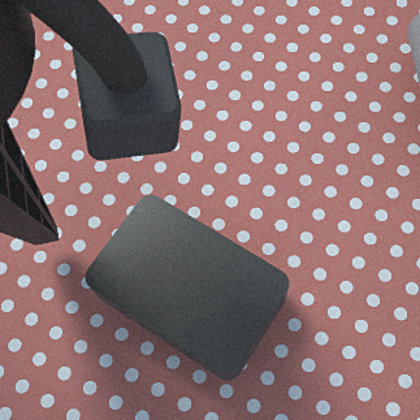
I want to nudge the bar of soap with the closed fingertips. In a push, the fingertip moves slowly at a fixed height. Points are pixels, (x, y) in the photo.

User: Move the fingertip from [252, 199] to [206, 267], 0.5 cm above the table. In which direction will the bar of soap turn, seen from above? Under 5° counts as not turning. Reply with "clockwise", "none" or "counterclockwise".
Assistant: none
